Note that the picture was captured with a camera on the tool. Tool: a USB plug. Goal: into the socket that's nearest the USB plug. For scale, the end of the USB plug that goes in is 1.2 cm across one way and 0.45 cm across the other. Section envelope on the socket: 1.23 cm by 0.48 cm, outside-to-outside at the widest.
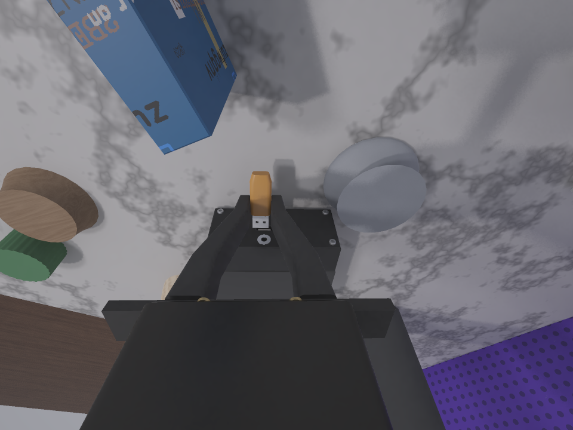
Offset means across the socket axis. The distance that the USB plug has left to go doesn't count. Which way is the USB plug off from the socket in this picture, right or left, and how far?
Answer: Left, 2.8 mm

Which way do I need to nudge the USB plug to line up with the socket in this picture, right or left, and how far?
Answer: Right, 2.8 mm

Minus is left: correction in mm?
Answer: 2.8 mm

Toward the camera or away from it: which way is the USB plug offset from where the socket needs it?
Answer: Toward

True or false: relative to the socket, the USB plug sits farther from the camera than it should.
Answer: False

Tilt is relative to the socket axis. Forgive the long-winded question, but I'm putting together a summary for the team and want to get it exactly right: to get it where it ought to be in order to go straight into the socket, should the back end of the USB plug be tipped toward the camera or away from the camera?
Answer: Toward
